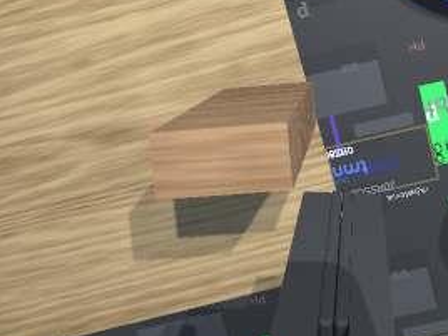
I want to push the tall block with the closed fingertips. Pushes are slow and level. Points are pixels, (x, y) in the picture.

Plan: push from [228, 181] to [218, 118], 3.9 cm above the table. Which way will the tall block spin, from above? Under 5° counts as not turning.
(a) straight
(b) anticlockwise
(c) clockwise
c
